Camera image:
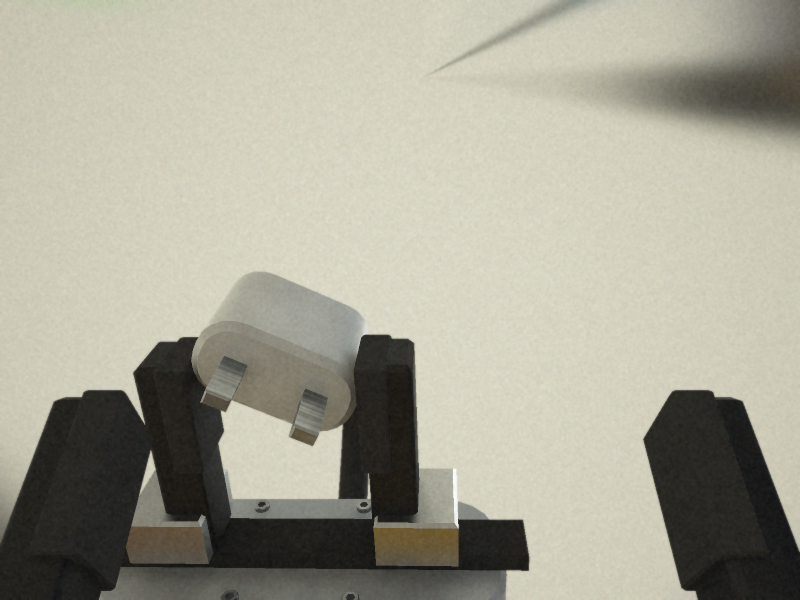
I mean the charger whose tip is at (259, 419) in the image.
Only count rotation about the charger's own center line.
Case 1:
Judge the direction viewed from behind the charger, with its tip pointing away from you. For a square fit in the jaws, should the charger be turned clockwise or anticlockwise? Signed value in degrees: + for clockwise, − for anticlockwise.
+27.1
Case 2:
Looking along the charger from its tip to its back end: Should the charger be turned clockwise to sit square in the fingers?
No
